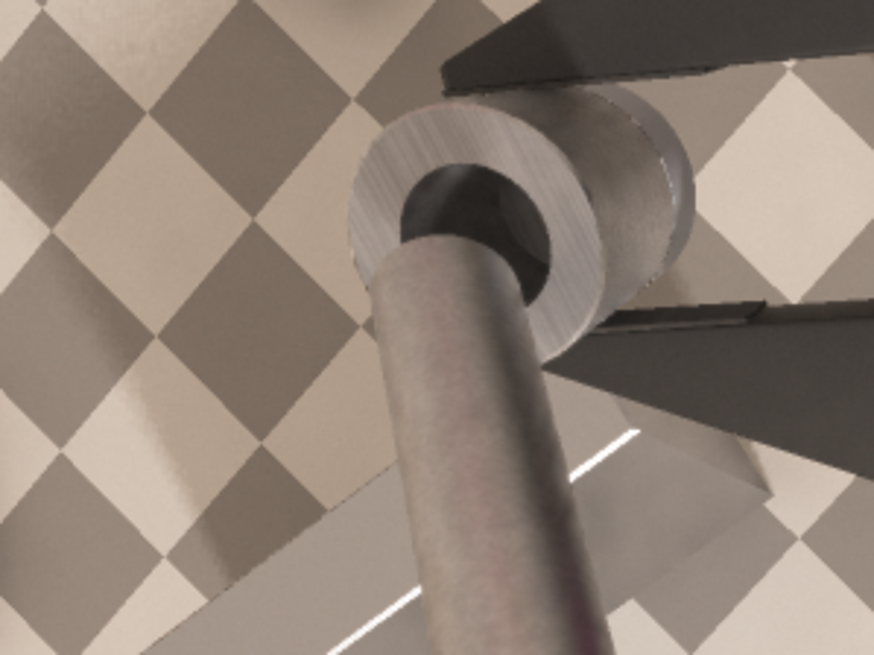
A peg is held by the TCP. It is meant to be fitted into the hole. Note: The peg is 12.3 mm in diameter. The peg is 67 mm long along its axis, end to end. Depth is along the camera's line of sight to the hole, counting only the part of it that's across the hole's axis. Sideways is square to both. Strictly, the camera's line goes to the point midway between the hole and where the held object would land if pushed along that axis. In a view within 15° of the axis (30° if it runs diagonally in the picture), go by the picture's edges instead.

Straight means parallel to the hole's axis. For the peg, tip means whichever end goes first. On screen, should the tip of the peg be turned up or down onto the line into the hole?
down

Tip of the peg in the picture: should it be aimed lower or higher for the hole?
lower

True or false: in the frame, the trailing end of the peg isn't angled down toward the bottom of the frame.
False

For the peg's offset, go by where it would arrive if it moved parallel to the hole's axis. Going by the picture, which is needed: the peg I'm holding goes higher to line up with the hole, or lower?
higher

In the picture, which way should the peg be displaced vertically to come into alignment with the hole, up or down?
Up

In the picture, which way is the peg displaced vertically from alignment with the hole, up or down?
Down

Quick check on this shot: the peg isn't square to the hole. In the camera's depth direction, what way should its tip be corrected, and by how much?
Toward the camera, 9°

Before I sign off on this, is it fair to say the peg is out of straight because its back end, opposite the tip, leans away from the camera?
No
